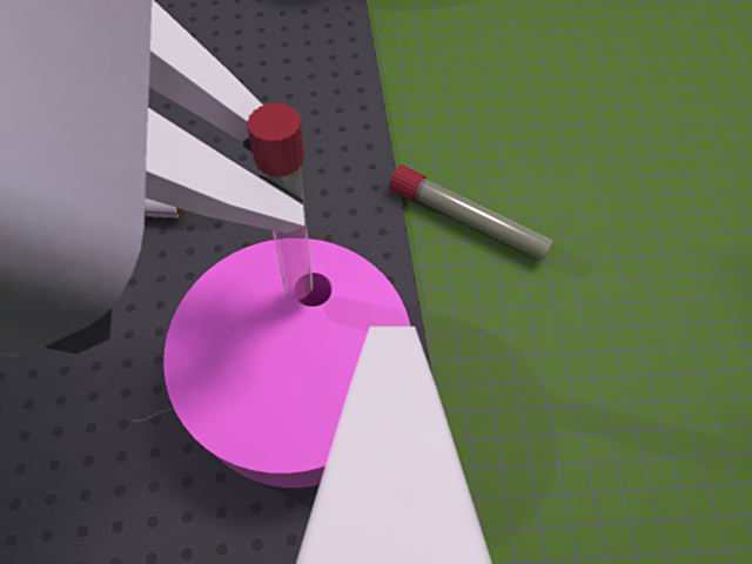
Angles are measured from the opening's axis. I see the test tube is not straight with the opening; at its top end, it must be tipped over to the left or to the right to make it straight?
It must be tipped to the left.
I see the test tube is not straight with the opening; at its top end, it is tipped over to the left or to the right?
It is tipped to the right.
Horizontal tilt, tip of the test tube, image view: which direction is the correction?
Right
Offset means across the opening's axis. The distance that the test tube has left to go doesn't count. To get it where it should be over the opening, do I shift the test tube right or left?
right
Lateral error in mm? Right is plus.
-4.8 mm
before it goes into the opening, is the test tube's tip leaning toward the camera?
yes
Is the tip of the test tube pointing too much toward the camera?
Yes
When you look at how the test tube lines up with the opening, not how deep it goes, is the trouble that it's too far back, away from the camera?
No
